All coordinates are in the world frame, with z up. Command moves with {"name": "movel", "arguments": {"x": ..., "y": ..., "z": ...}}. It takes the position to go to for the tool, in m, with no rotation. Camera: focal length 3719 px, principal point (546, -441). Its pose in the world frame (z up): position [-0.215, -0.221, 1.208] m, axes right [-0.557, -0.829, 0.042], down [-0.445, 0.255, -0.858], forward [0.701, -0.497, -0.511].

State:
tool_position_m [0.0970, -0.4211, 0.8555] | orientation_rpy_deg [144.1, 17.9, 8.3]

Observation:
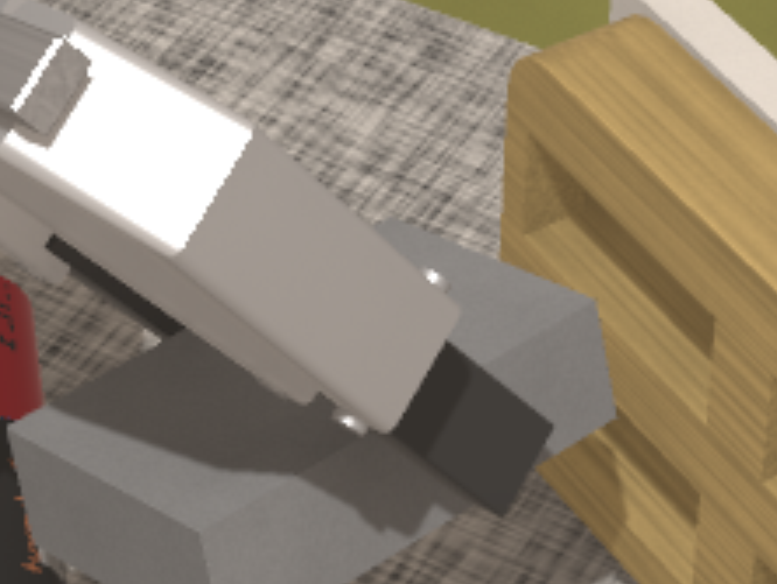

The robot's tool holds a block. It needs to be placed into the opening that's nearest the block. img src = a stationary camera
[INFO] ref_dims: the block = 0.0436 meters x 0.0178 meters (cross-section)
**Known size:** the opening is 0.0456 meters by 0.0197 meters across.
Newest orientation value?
[144.1, 17.9, 8.3]
